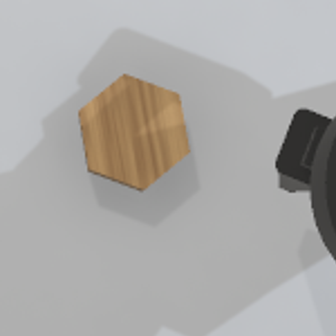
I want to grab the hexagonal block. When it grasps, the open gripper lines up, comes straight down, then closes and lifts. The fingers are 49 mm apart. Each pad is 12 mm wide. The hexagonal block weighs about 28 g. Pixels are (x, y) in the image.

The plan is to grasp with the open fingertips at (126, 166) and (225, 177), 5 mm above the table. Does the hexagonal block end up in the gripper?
No.
